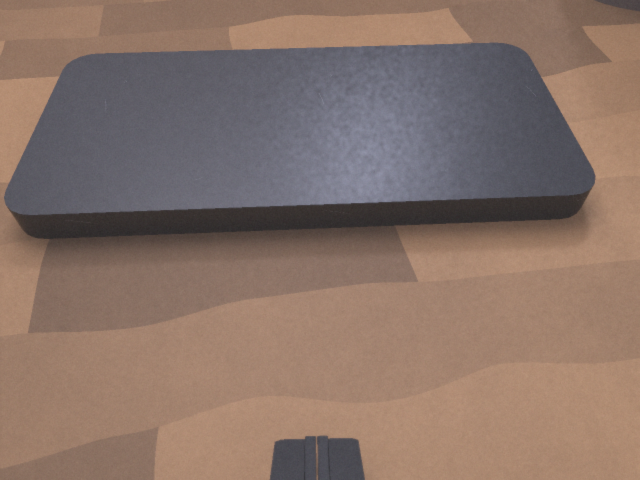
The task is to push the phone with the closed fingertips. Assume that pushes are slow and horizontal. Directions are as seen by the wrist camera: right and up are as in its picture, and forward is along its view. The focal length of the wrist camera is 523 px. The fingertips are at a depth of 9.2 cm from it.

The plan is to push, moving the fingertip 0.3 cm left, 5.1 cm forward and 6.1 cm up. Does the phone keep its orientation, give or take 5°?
Yes
